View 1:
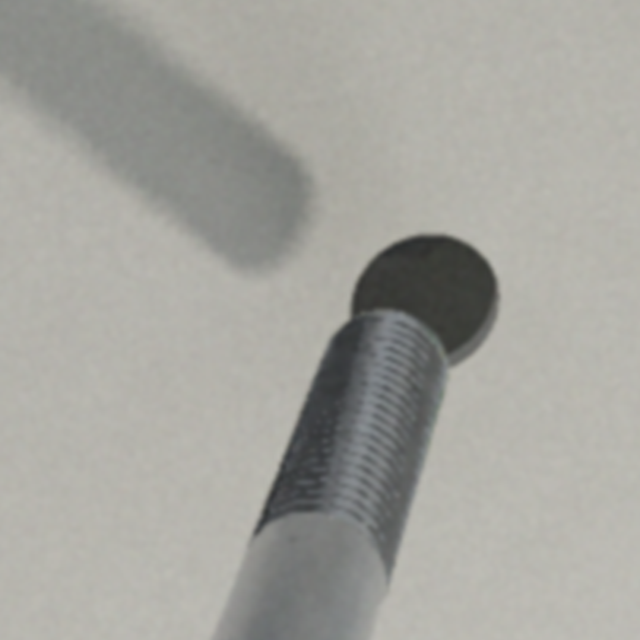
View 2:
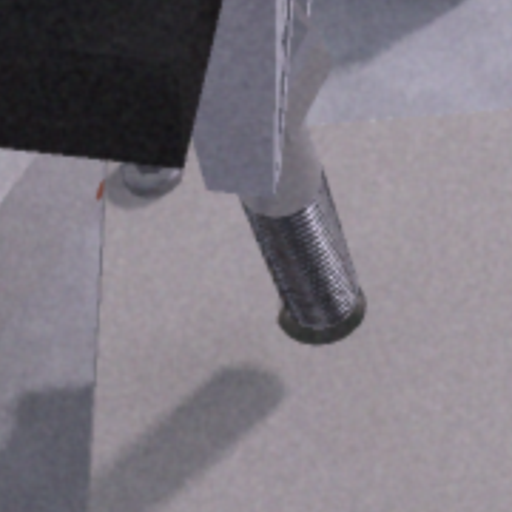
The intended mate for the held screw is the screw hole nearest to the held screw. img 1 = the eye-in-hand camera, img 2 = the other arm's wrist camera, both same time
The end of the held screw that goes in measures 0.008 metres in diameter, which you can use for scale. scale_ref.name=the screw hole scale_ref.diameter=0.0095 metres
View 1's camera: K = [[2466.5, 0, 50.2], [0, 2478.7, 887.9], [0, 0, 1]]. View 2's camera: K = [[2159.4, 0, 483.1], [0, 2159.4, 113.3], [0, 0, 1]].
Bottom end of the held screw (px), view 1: [385, 368]
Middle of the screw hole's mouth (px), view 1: [424, 305]
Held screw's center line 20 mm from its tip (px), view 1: [334, 516]
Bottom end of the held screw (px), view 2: [320, 293]
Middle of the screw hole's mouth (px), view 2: [320, 307]
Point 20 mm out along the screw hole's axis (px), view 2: [300, 185]
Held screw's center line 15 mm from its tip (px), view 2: [298, 232]
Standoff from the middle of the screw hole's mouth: 6.9 mm
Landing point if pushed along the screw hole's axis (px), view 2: [327, 333]
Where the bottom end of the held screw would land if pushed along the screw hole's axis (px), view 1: [373, 322]
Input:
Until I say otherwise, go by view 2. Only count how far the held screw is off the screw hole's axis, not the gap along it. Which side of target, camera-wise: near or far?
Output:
Near.
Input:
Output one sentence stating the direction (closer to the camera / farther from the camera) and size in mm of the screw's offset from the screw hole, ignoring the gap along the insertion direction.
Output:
The screw is 3.3 mm closer to the camera.
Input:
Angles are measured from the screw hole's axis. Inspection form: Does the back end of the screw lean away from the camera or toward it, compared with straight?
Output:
The back end leans 14° toward the camera.
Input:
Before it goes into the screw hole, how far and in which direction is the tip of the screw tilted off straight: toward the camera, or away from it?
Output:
14° away from the camera
